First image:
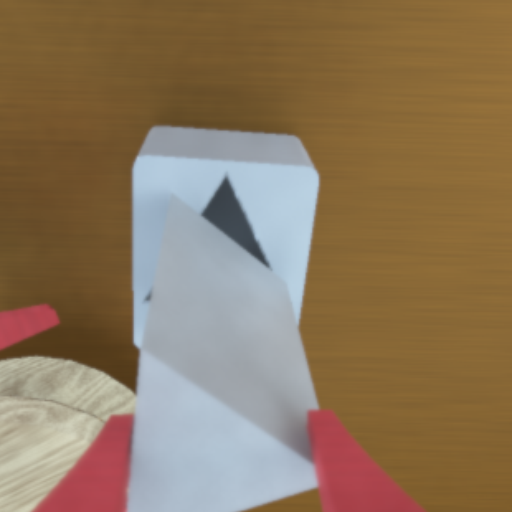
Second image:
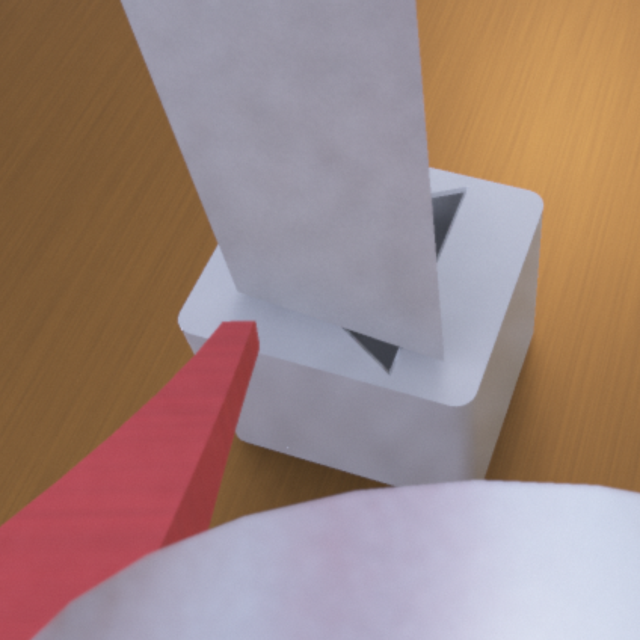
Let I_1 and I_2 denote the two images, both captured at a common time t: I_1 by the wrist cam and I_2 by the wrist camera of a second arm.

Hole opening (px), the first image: (220, 265)
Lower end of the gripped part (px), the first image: (205, 271)
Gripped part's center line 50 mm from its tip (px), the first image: (203, 352)
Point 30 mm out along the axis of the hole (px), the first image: (220, 308)
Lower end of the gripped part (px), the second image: (366, 275)
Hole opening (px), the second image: (366, 259)
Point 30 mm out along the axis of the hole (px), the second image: (344, 140)
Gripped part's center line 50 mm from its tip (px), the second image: (323, 49)
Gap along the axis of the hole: 0.9 mm
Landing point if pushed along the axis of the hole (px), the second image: (367, 278)
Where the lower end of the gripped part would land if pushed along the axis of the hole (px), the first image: (205, 270)

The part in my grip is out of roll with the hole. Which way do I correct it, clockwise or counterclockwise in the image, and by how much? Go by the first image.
Clockwise, by 26°.

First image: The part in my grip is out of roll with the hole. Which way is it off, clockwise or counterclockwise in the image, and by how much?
Counterclockwise, by 26°.

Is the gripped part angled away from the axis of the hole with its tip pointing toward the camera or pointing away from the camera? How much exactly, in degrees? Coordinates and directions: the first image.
0°

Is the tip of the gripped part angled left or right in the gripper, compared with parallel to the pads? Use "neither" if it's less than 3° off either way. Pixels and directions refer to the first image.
neither

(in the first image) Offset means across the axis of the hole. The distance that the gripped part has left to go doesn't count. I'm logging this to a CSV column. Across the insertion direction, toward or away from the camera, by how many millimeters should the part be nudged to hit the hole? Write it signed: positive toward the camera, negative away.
1.4

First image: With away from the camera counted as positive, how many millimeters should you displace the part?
-1.4 mm

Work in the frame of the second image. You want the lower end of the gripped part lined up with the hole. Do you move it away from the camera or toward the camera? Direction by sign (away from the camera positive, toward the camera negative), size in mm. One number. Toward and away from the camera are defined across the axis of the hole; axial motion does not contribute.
4.3

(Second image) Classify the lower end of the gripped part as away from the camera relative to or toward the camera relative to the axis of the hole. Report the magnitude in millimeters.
Toward, 4.3 mm
